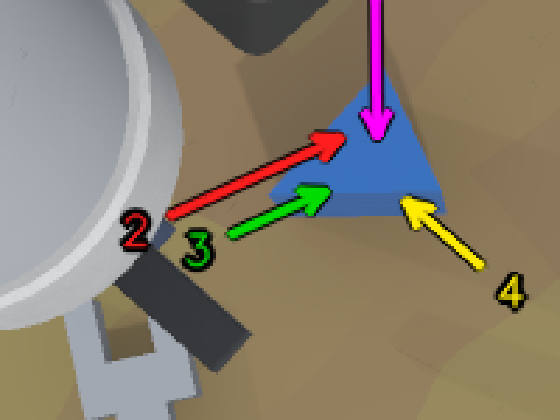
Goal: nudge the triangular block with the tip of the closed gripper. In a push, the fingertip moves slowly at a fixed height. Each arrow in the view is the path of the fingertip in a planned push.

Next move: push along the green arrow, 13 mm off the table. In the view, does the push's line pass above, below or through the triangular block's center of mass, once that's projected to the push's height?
Through it

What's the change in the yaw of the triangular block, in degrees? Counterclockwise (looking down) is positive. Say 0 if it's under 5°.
0
